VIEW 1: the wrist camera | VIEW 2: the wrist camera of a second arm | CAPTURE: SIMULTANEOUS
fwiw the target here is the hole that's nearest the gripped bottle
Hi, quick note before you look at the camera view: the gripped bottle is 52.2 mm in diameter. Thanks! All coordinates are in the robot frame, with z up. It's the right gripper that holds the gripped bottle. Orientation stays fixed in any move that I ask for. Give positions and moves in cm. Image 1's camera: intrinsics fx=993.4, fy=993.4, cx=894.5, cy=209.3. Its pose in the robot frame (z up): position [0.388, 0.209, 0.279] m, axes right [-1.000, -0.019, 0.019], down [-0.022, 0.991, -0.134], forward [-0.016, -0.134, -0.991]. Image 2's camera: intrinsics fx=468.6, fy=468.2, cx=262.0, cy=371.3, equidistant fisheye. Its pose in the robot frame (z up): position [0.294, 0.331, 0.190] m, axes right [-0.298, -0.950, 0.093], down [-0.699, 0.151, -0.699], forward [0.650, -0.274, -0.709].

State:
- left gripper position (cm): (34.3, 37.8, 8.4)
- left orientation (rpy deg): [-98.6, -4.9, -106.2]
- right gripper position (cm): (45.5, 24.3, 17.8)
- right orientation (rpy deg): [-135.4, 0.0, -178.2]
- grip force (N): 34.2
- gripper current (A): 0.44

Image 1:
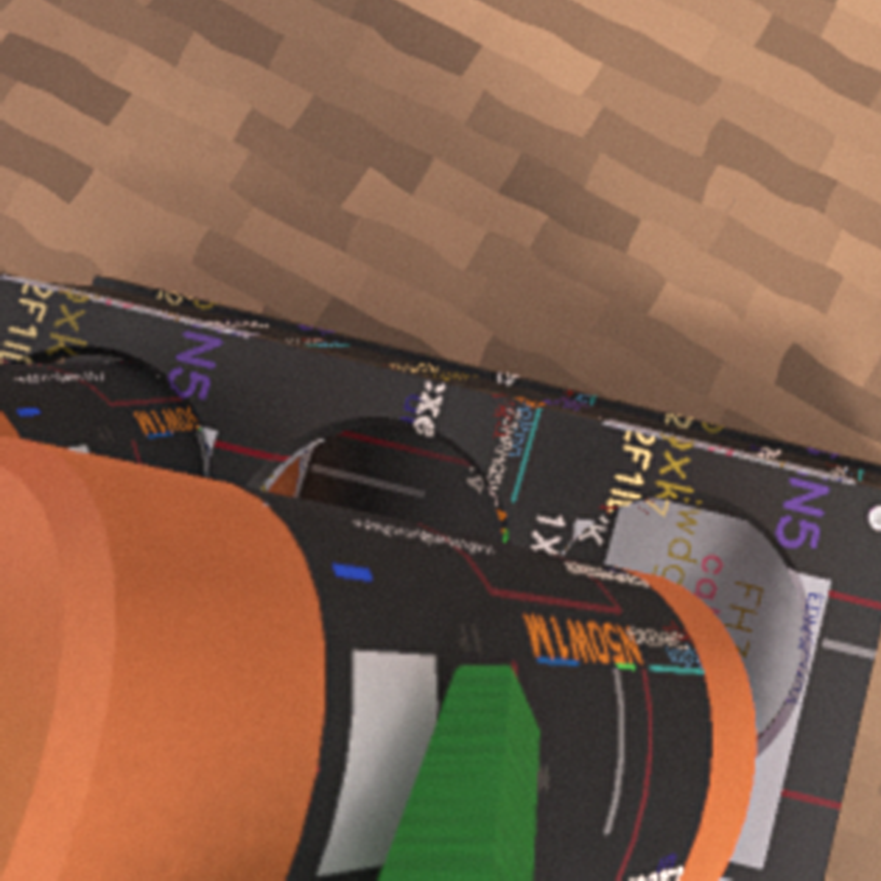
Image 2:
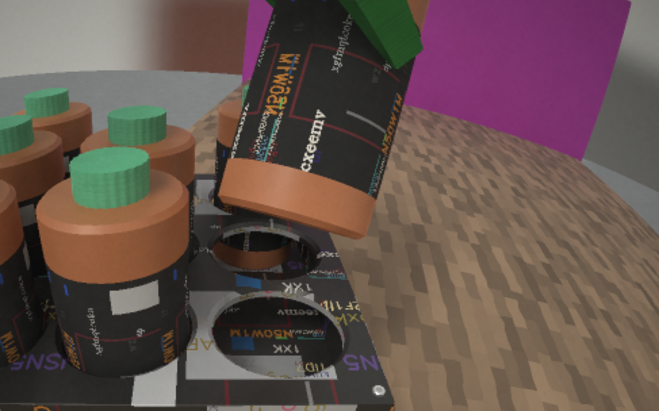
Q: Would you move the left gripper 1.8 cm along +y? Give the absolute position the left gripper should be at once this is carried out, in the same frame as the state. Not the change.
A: (34.3, 39.6, 8.4)
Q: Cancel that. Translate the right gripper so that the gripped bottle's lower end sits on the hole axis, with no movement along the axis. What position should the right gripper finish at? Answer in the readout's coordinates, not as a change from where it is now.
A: (45.7, 24.0, 17.8)
